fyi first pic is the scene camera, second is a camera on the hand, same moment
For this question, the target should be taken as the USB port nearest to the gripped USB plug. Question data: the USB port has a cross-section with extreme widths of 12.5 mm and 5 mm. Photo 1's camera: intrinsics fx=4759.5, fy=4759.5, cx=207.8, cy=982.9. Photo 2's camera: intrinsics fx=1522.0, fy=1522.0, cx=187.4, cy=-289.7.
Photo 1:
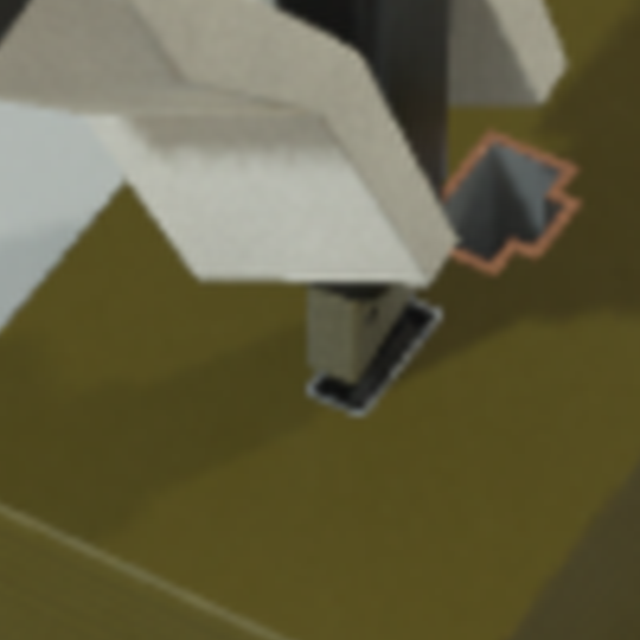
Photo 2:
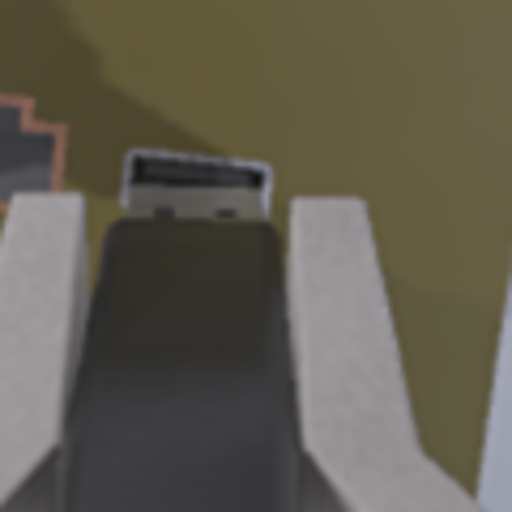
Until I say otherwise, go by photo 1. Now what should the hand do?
Tilt the gripped USB plug's tail end 3° left, pivoting on its tip. Roll it 6° clockwise, as seen from its tail end. Move the gripped USB plug 0.8 mm right. Then guide it straight in.
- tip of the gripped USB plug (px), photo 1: (362, 327)
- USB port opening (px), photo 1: (374, 352)
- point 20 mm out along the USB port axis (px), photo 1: (363, 192)
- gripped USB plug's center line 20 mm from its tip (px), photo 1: (362, 166)
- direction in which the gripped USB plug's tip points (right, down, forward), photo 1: [0.03, 0.53, 0.85]
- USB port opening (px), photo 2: (196, 186)
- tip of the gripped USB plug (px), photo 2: (196, 210)
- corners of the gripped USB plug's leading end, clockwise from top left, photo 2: (129, 184), (263, 188), (262, 236), (129, 232)
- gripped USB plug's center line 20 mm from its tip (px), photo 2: (189, 319)
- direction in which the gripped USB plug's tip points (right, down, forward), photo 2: [0.03, -0.09, 1.00]
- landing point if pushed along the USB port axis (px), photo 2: (196, 196)
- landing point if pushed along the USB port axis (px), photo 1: (364, 349)
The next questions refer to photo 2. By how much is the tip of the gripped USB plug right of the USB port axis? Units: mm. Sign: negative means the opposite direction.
0.0
